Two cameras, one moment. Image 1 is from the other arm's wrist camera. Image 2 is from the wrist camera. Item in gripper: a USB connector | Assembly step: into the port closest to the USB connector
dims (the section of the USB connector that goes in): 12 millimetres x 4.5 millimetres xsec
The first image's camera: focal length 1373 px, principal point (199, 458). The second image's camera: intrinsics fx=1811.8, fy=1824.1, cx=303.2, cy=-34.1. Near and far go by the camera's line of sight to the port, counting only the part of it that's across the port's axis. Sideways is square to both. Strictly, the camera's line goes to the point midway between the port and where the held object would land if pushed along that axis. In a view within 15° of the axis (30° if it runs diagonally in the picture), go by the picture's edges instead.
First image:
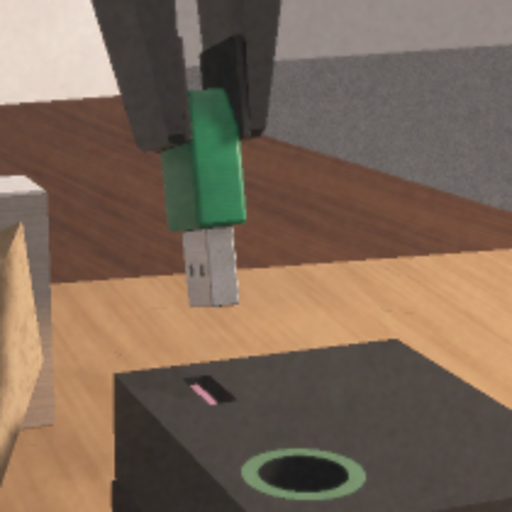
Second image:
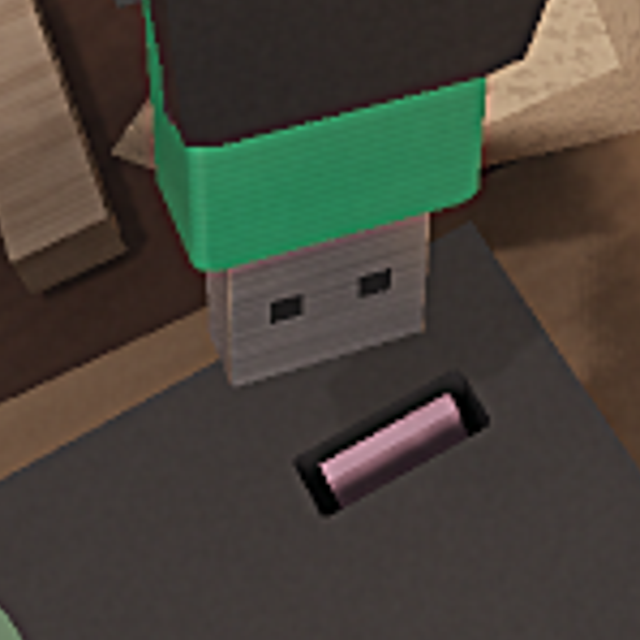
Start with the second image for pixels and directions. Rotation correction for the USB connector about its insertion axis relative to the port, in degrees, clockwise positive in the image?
-3
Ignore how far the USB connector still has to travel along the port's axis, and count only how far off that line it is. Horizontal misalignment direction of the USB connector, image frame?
left
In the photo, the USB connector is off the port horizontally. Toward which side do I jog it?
The right side
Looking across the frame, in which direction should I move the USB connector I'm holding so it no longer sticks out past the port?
To the right.
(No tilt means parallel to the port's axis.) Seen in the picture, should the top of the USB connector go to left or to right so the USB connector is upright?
left
